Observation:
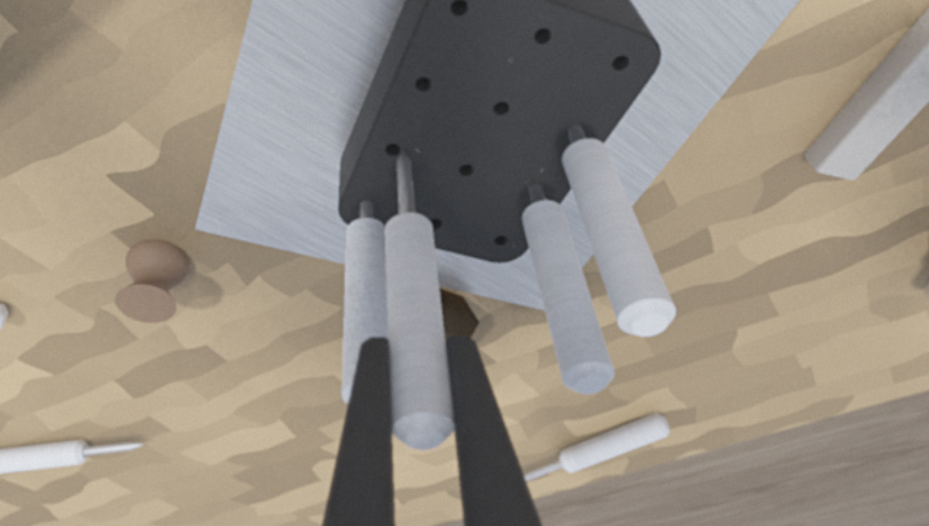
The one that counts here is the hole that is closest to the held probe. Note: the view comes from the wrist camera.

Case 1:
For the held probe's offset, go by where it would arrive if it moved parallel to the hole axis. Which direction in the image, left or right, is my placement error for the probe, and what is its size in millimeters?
Right, 2.5 mm
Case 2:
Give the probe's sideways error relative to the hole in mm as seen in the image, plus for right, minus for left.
+2.5 mm
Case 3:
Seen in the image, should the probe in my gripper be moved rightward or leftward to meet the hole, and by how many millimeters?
Leftward, 2.5 mm
